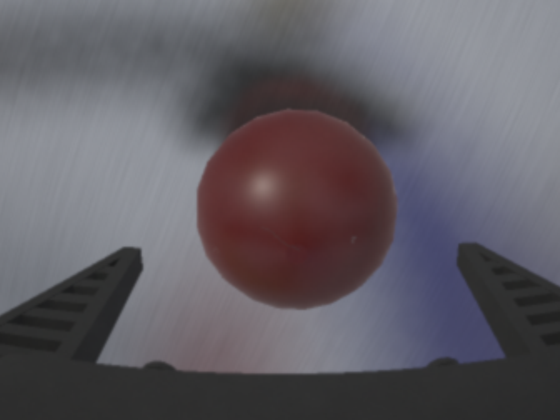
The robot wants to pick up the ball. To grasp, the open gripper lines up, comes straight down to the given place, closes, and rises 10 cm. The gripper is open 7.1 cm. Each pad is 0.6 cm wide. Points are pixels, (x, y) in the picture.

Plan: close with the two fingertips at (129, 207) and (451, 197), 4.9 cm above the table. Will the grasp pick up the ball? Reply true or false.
false
